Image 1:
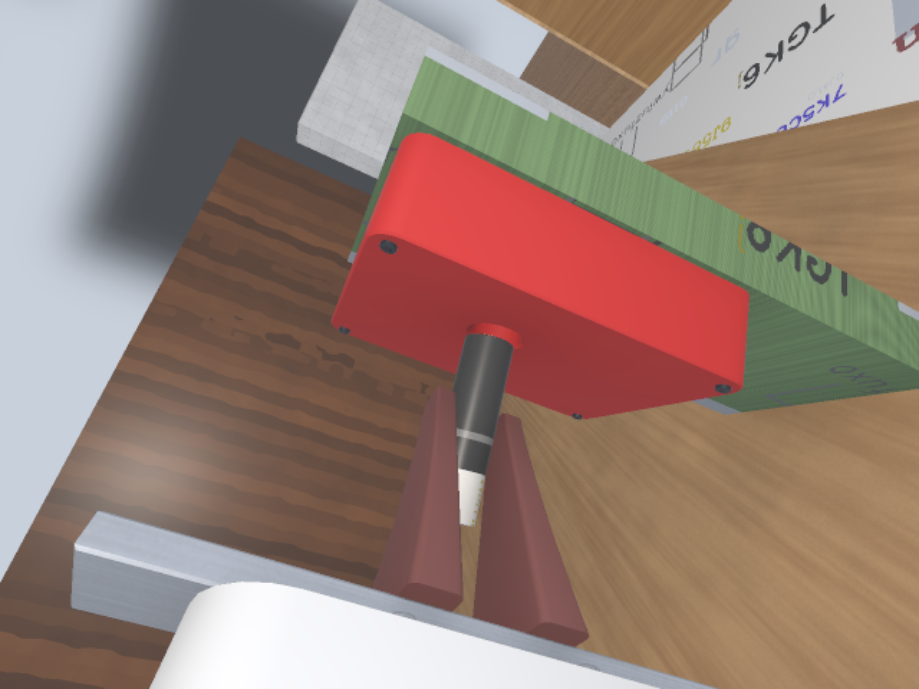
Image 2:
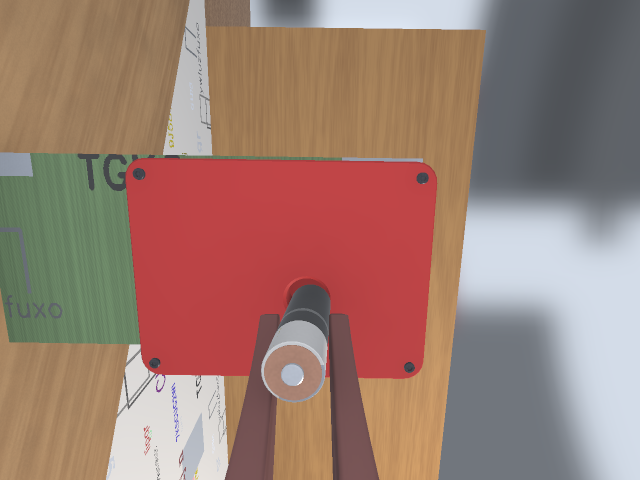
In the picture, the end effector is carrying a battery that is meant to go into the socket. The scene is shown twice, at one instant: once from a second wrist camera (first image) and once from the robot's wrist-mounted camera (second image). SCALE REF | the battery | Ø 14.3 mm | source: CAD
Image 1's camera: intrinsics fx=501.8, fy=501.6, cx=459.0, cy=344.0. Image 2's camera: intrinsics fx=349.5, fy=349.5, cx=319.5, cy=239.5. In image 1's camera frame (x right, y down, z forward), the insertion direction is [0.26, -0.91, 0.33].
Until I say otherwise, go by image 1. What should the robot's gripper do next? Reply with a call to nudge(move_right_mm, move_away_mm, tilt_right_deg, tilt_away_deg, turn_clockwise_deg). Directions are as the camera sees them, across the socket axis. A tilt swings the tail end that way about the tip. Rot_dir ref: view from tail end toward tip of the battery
nudge(1.3, 1.1, -1, -4, 0)
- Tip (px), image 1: (489, 341)
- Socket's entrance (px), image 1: (495, 336)
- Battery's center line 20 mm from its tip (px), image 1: (473, 409)
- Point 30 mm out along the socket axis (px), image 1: (470, 436)
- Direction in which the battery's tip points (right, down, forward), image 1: [0.23, -0.94, 0.26]
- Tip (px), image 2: (310, 303)
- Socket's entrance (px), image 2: (306, 299)
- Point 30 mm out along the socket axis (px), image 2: (301, 337)
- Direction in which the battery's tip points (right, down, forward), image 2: [0.05, -0.13, 0.99]
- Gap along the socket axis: 2 mm
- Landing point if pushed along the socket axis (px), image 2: (311, 300)
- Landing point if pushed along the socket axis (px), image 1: (491, 334)
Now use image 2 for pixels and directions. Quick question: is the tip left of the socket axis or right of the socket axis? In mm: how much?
2 mm right
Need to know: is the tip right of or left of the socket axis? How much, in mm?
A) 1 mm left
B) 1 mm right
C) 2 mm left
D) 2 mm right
D
